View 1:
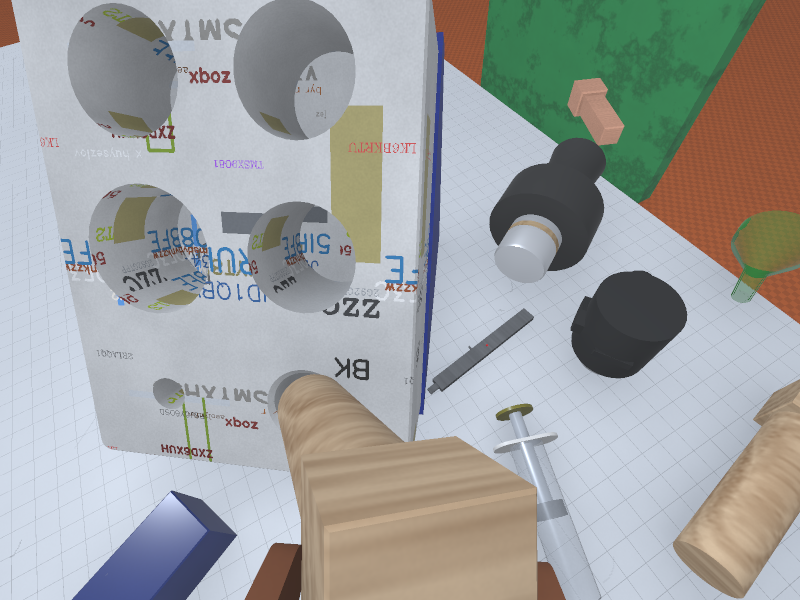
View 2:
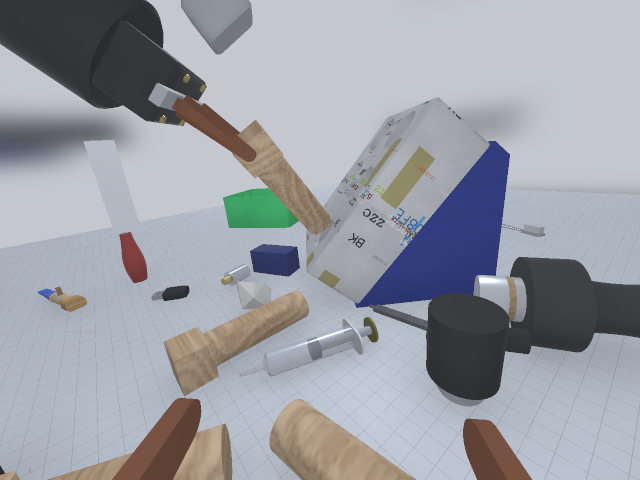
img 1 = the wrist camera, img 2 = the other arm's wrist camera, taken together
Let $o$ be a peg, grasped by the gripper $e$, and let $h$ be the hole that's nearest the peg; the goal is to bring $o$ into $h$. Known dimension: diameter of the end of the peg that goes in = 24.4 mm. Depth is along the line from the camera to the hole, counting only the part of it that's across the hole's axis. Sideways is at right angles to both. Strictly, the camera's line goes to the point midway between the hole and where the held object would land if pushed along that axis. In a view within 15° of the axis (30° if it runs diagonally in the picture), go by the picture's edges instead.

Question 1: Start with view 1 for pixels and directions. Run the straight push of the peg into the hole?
Not yet. Swing the peg's tail end 14° to the left and 29° away from the viewer, pivoting on its tip. Move the peg 2.4 mm to the left and 8.9 mm away from the viewer. Then slide it straight in.
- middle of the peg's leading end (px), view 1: (313, 409)
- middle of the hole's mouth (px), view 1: (306, 407)
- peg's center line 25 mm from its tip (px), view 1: (325, 429)
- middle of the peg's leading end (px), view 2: (319, 223)
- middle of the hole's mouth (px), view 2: (323, 232)
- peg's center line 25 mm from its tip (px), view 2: (304, 206)
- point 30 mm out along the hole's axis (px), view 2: (298, 215)
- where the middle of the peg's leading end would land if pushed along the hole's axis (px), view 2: (328, 229)
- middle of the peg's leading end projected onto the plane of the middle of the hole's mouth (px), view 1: (323, 394)
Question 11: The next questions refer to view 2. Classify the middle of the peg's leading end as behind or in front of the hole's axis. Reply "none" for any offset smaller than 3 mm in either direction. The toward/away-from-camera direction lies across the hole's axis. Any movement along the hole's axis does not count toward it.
in front
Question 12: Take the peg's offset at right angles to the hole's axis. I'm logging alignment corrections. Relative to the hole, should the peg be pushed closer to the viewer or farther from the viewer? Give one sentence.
It should be pushed farther from the viewer.
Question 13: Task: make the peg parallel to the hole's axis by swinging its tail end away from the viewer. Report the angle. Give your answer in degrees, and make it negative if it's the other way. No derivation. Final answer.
30
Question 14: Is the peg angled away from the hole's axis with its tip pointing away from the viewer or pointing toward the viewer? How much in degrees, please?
30° away
